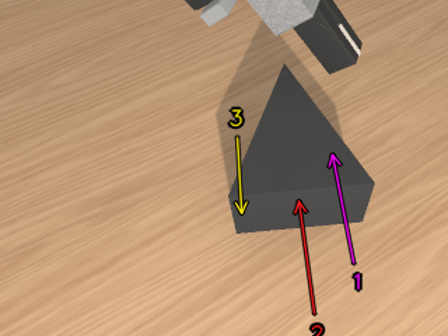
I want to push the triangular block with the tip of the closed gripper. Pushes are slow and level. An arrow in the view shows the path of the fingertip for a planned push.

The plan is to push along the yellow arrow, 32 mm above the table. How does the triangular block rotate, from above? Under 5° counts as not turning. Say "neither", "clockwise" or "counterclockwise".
counterclockwise
